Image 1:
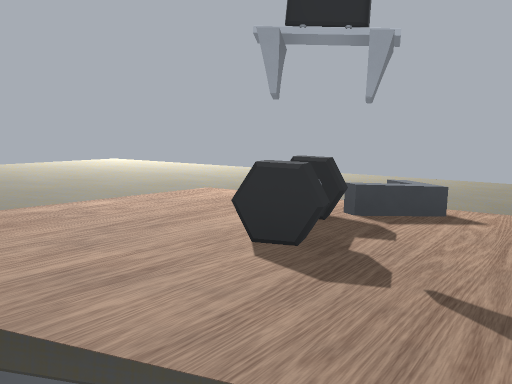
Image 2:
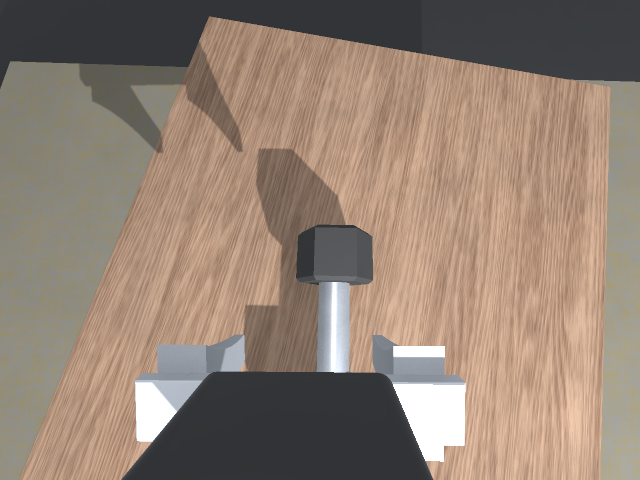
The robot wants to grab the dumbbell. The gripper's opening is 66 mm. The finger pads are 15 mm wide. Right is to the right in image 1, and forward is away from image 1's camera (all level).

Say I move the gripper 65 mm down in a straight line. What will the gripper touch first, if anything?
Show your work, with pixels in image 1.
Path of the gripper's tip: (321, 98) to (315, 185)
Height above the table: 99 mm to 34 mm
Nothing is in the way.
Answer: Nothing
